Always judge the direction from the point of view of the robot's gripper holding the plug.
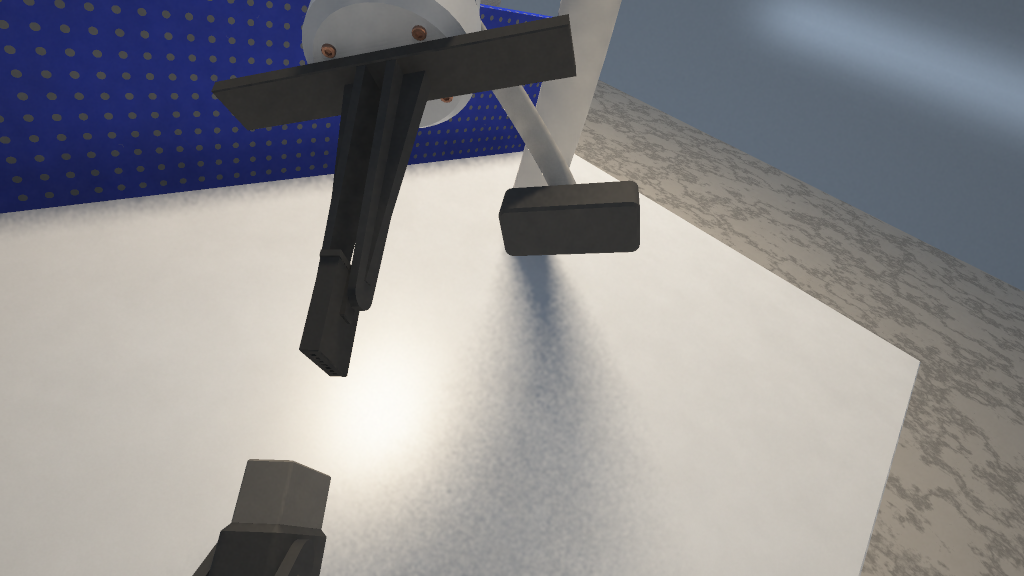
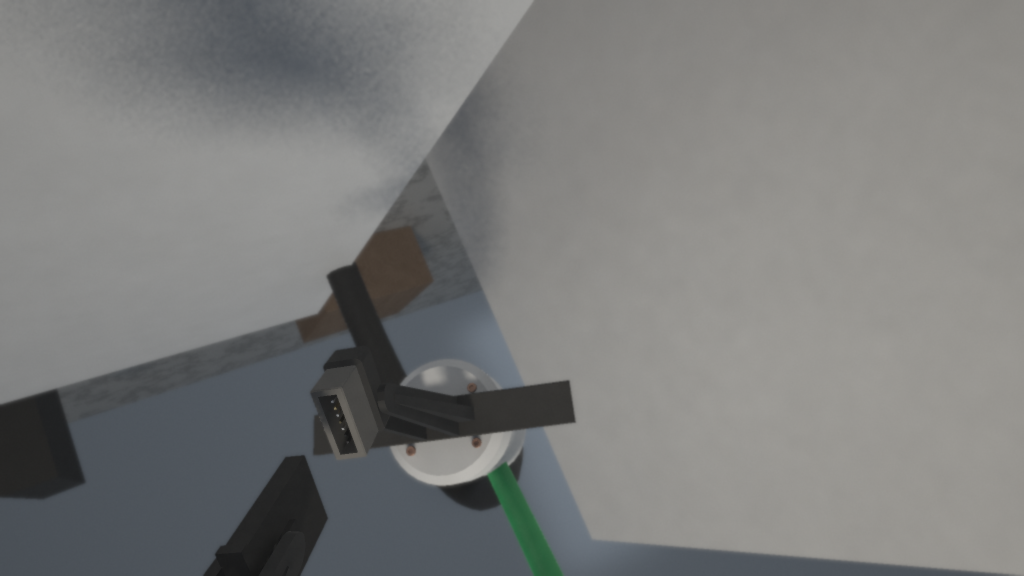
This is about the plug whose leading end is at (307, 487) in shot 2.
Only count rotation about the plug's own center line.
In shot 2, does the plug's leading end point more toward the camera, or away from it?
away
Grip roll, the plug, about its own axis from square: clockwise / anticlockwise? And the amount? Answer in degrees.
anticlockwise, 10 deg
